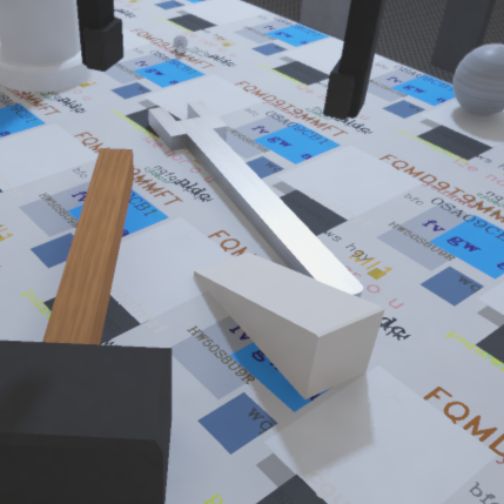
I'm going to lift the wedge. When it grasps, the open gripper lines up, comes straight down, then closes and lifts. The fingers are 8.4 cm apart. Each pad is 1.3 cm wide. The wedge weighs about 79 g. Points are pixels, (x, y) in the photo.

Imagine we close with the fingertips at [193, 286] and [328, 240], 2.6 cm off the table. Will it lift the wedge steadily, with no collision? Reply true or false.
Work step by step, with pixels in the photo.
Way in: clear.
Between the pads: nothing. They close 0.7 cm short of it.
Answer: false
